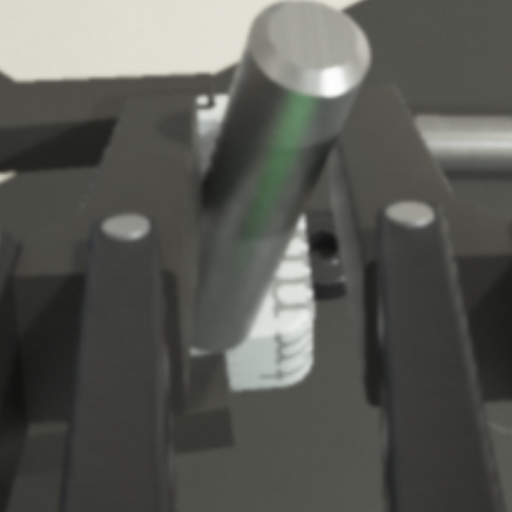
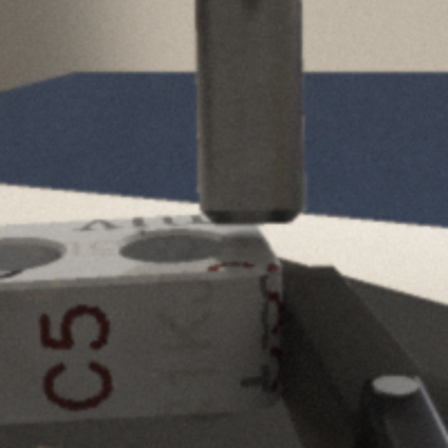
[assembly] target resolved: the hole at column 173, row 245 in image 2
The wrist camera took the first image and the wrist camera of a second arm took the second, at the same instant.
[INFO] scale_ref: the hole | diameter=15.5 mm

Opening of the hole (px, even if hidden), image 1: (208, 263)
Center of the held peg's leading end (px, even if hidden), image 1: (208, 315)
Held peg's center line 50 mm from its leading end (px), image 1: (274, 138)
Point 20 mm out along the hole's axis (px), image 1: (200, 197)
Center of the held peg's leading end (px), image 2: (252, 223)
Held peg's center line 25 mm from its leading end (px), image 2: (248, 45)
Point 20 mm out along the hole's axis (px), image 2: (168, 105)
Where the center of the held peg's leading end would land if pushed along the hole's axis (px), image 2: (252, 241)
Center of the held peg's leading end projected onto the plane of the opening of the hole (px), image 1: (209, 323)
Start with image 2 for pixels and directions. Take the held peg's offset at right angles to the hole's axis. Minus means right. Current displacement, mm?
-11.2 mm
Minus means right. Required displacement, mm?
11.2 mm
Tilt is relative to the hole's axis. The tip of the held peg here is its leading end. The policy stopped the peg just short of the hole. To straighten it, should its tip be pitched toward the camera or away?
Its tip should be pitched away from the camera.
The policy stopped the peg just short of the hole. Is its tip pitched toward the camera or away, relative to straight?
Its tip is pitched toward the camera.
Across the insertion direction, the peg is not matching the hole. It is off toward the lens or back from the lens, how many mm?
Back from the lens, 1.0 mm.
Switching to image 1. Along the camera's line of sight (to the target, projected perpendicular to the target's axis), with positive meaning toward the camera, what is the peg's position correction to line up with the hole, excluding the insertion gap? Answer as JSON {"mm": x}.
{"mm": -11.2}
